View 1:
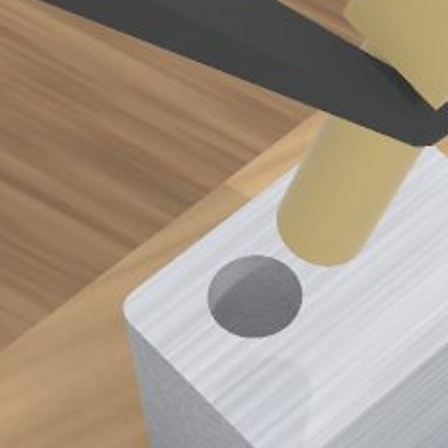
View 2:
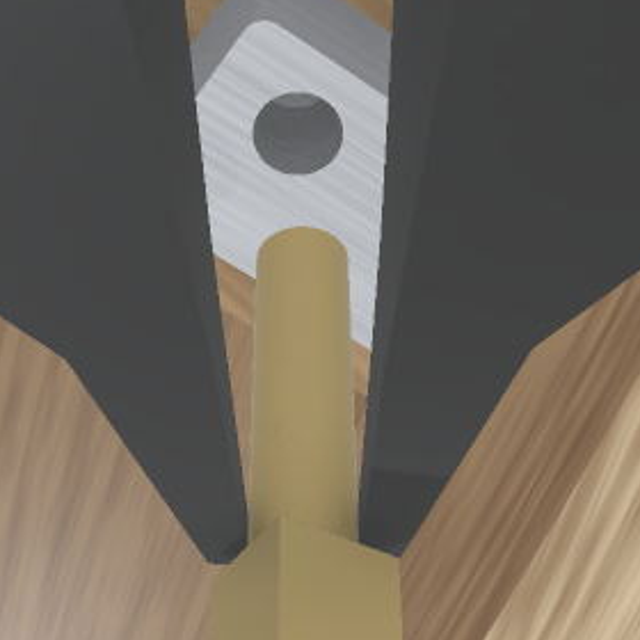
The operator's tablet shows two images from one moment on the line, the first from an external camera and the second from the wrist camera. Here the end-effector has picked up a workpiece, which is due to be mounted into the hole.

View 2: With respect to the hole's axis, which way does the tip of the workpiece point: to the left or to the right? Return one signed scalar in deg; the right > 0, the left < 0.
1

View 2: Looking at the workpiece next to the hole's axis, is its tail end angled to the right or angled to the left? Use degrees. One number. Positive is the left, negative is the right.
1

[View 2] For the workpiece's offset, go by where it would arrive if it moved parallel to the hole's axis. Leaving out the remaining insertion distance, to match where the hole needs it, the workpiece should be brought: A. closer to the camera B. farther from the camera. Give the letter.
A

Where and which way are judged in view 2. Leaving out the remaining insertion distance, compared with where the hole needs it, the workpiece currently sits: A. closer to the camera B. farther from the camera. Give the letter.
B

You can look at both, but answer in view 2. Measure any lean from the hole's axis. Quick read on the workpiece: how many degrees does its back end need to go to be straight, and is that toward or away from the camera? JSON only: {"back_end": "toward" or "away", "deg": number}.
{"back_end": "toward", "deg": 16}

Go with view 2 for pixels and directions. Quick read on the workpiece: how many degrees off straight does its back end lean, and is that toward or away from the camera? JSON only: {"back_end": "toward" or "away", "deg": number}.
{"back_end": "away", "deg": 16}
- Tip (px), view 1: [322, 223]
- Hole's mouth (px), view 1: [254, 296]
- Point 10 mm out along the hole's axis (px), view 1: [251, 258]
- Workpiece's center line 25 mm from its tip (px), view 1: [375, 129]
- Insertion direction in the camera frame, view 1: [-0.01, 0.48, 0.87]
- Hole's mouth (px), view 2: [297, 134]
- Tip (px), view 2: [302, 261]
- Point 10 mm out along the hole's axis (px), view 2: [298, 159]
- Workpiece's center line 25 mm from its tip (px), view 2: [302, 404]
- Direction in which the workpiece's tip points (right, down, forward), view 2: [0.01, -0.84, 0.54]
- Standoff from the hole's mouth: 21.8 mm
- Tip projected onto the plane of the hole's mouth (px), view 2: [300, 196]
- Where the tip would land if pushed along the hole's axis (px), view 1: [326, 307]
